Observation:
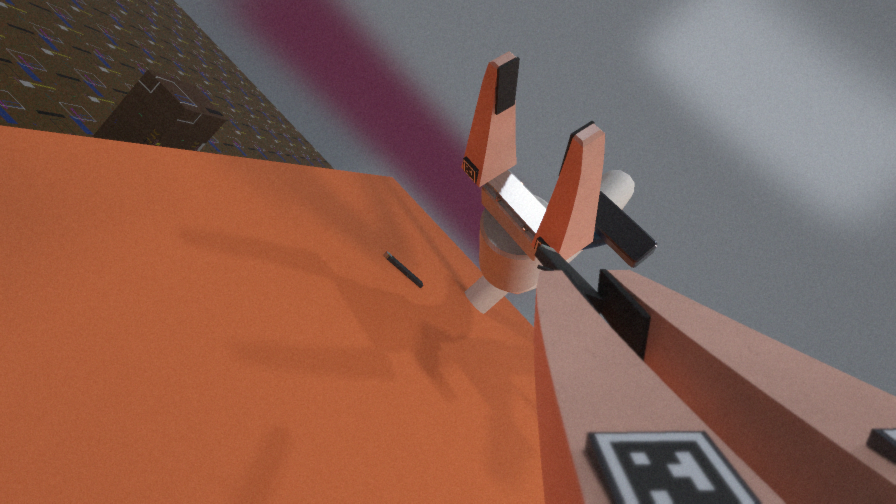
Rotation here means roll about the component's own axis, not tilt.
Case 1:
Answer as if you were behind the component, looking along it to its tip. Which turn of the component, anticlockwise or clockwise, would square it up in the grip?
Anticlockwise
